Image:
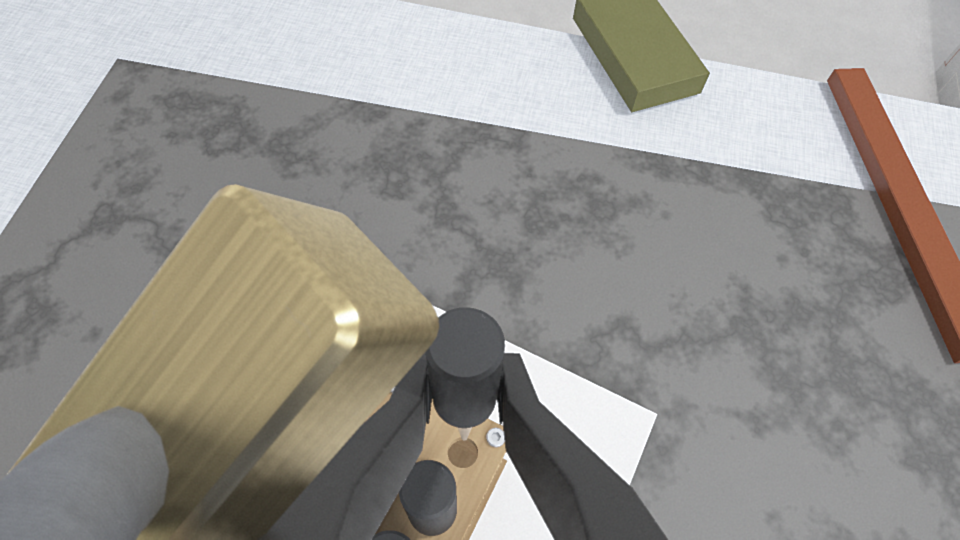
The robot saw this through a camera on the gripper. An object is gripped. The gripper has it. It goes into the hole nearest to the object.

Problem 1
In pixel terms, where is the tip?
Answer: (464,437)
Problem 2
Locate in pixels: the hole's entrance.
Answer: (462,452)
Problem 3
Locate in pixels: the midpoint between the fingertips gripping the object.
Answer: (464,375)
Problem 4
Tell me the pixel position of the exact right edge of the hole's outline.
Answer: (478,452)
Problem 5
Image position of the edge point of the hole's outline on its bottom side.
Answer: (462,468)
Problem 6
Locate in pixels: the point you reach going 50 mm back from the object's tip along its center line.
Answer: (464,393)
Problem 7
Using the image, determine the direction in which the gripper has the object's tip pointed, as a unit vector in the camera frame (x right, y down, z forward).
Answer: [-0.02, 0.46, 0.89]
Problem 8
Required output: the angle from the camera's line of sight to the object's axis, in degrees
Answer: 13°
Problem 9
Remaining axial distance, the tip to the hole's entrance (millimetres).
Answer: Unclear when looking along the axis: roughly 9 to 35 mm. A look from the side would settle it.
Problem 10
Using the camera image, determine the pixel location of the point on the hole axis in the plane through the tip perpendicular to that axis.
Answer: (463,434)
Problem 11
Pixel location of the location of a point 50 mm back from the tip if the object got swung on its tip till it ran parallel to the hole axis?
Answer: (465,388)
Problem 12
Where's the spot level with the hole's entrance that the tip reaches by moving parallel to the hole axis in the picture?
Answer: (464,455)
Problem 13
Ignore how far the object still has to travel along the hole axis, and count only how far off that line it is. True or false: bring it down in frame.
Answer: False
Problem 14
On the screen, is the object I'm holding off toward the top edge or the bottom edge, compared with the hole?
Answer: bottom
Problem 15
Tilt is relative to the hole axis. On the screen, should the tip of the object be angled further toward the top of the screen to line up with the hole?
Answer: No
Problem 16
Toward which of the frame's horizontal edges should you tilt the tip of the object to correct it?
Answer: Toward the bottom edge
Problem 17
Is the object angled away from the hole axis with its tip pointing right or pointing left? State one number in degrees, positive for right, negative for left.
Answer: 0
